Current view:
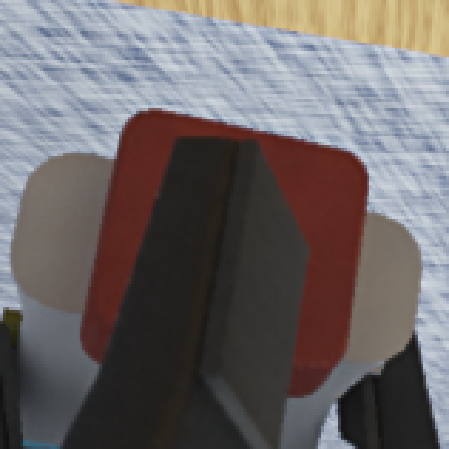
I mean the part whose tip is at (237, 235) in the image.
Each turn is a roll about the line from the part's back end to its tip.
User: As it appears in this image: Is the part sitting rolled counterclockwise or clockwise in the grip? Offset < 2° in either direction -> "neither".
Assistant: clockwise

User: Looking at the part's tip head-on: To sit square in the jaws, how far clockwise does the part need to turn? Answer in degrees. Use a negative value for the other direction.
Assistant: -17

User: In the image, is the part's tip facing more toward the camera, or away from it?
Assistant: toward

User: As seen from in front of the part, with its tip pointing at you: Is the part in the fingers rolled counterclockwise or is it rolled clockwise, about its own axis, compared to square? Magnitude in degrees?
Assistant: 17° clockwise
